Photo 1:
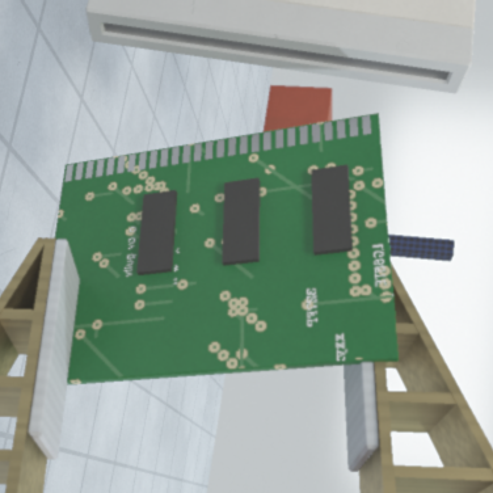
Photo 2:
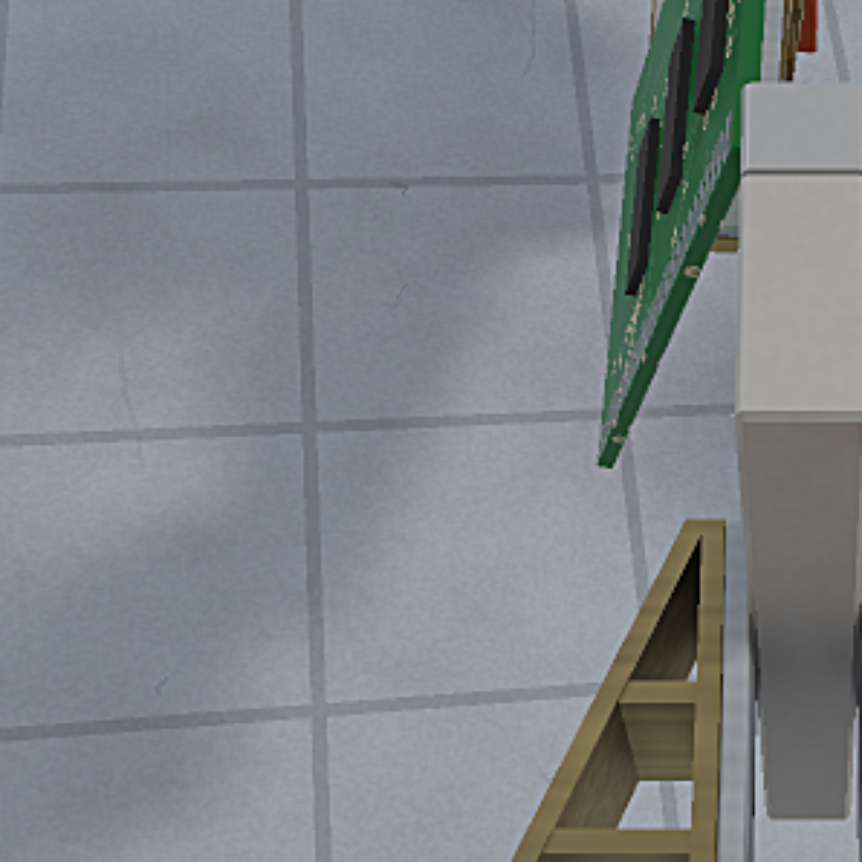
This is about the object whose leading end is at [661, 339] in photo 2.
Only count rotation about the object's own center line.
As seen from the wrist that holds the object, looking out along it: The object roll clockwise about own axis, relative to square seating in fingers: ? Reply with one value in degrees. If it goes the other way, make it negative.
-17
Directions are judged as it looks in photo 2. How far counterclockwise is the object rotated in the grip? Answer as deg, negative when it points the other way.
-17
